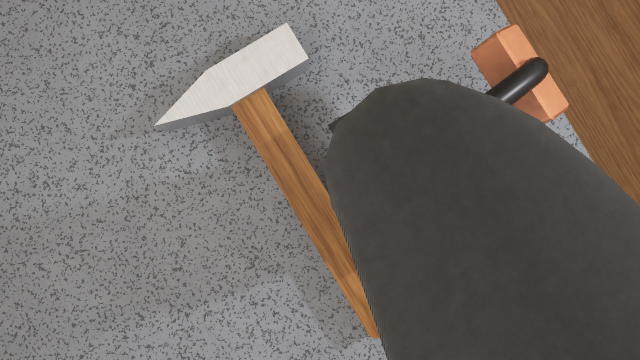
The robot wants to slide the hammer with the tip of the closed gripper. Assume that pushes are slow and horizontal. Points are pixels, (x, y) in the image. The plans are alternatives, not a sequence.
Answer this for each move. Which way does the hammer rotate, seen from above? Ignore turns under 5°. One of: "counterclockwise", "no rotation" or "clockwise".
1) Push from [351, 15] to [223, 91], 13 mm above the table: counterclockwise
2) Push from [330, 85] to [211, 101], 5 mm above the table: clockwise
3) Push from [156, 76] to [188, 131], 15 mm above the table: counterclockwise
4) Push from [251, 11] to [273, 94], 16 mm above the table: clockwise
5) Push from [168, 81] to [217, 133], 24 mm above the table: counterclockwise
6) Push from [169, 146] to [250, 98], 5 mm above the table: no rotation
